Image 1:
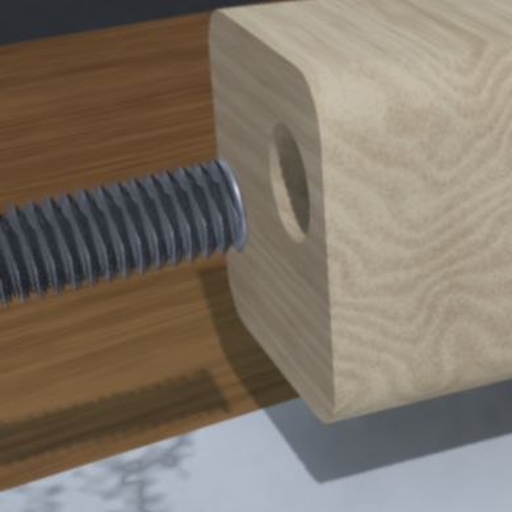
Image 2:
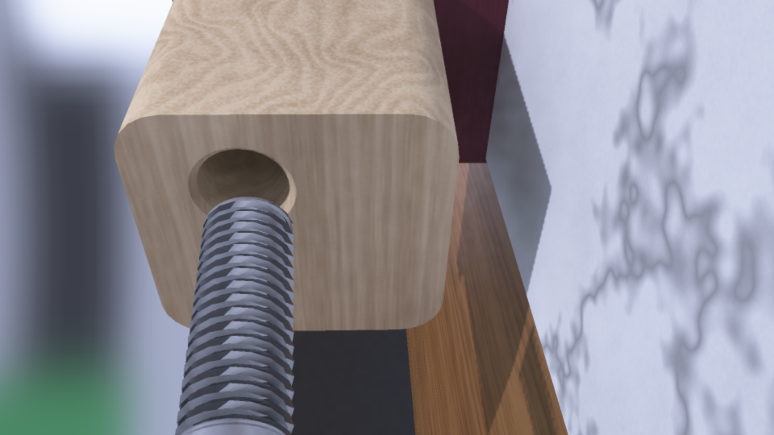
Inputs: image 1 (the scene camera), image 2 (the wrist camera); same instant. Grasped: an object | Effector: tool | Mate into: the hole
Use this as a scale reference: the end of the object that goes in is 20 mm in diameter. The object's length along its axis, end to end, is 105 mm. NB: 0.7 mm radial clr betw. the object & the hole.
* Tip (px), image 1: x=233, y=203
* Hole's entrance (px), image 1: x=289, y=183
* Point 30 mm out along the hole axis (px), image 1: x=140, y=207
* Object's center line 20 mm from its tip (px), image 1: x=133, y=226
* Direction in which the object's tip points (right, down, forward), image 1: [0.88, -0.23, 0.42]
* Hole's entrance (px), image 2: x=242, y=190
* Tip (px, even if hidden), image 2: x=248, y=227
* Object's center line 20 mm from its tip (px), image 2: x=244, y=297
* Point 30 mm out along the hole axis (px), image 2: x=224, y=288
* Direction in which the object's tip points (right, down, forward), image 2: [-0.09, -0.69, 0.72]
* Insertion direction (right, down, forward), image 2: [-0.03, -0.69, 0.73]
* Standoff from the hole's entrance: 11.5 mm
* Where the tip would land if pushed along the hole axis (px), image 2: x=254, y=193
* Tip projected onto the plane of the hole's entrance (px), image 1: x=288, y=193
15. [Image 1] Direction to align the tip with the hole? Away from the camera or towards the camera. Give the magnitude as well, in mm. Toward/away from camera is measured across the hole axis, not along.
1.8 mm towards
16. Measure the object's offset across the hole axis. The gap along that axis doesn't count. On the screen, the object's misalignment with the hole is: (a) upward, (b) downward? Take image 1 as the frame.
(b) downward
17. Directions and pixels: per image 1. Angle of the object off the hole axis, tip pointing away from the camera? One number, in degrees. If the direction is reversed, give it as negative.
-1
